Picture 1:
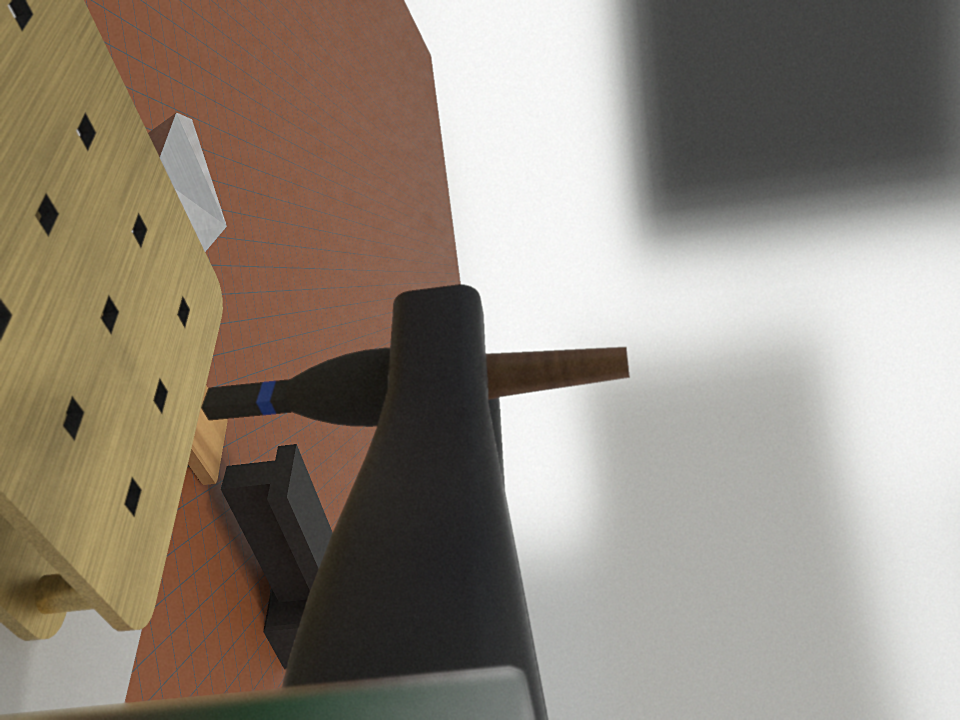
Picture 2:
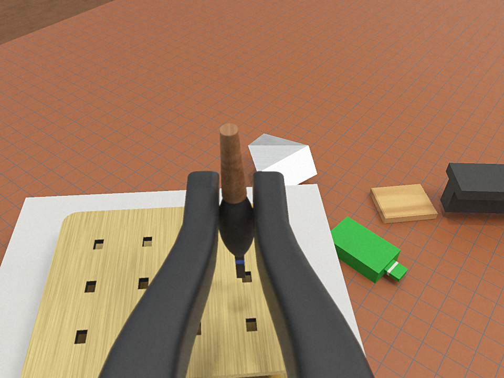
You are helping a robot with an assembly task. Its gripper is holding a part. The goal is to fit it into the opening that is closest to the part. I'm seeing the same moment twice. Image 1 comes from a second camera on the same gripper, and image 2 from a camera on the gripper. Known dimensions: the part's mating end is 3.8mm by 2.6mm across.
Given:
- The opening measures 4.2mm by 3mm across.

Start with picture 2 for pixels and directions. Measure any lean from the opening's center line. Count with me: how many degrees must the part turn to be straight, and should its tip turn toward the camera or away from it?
5 degrees, toward the camera.
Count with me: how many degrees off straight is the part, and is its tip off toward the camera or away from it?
5 degrees, away from the camera.
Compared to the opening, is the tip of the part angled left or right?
Right.
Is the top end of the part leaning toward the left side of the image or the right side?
Left side
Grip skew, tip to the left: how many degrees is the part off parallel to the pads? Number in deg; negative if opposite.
-3
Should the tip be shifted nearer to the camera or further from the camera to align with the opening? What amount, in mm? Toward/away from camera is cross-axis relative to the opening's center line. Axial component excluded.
Further, 5 mm
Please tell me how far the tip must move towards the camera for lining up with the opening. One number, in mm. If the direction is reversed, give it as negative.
-5
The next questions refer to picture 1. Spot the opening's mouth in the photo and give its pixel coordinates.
x=160, y=395
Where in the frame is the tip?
x=208, y=404
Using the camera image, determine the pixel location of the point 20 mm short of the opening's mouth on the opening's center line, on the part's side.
x=296, y=379
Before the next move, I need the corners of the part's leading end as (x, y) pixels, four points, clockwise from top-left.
x=208, y=387, x=215, y=400, x=208, y=420, x=200, y=407
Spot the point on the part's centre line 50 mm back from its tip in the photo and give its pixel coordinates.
x=570, y=367
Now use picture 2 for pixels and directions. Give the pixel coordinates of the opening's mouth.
x=246, y=276
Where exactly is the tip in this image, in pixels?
x=241, y=272
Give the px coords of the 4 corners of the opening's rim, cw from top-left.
x=241, y=271, x=250, y=271, x=251, y=282, x=242, y=282
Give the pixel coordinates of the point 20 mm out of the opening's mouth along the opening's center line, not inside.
x=247, y=236
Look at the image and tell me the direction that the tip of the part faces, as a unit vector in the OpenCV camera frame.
[0.03, 0.67, 0.74]
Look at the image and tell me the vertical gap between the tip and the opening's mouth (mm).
9 mm
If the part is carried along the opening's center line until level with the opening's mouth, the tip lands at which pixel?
x=240, y=289
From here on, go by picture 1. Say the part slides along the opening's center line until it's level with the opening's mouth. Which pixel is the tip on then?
x=147, y=411
